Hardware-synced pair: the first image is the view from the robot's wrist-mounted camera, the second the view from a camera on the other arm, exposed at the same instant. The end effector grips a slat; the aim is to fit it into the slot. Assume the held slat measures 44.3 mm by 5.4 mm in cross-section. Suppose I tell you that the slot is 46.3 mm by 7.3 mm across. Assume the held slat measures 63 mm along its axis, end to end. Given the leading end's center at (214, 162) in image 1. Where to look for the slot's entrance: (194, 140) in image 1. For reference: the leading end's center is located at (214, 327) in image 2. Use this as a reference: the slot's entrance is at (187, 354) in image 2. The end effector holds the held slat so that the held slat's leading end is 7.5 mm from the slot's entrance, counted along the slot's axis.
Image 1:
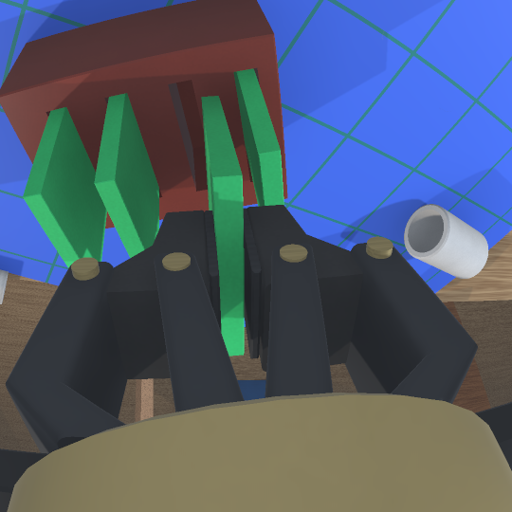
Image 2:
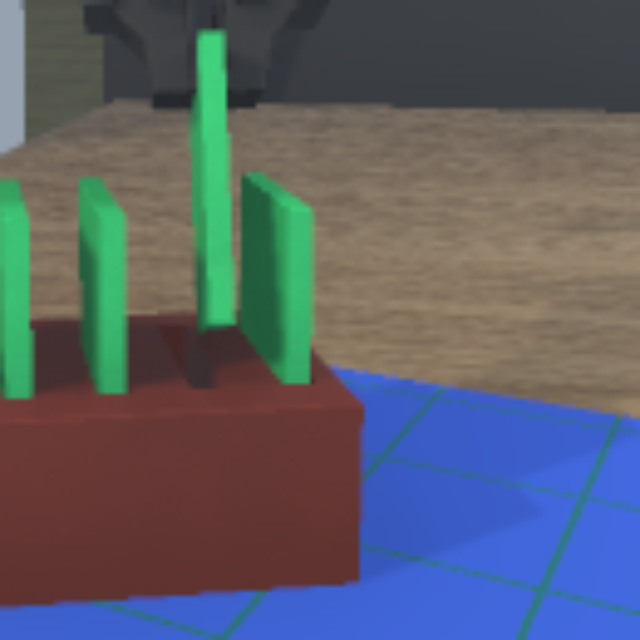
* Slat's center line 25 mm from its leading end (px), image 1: (219, 196)
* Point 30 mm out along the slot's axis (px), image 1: (199, 206)
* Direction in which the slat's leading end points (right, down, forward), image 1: [0.03, -0.44, 0.90]
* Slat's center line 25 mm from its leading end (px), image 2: (210, 218)
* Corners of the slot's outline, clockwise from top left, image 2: (156, 325), (184, 323), (224, 387), (191, 389)
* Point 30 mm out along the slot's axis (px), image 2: (188, 227)
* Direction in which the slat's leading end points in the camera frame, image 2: [0.02, 0.98, -0.18]
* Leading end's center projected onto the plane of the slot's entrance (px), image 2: (214, 359)
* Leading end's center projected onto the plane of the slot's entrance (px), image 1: (212, 148)
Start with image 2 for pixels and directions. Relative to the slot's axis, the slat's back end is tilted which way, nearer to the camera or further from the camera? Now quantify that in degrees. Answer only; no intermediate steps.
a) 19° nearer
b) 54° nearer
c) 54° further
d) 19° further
d
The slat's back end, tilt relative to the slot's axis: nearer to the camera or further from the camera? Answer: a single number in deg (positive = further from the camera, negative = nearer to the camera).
19
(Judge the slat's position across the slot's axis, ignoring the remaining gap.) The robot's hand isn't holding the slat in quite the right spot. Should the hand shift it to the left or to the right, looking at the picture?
It should shift it to the left.
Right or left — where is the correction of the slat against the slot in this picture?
Left
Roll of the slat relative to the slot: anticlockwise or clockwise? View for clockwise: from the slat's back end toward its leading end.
Clockwise
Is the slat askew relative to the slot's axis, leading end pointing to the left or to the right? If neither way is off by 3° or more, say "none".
none
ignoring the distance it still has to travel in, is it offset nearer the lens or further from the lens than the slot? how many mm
nearer the lens, 3 mm
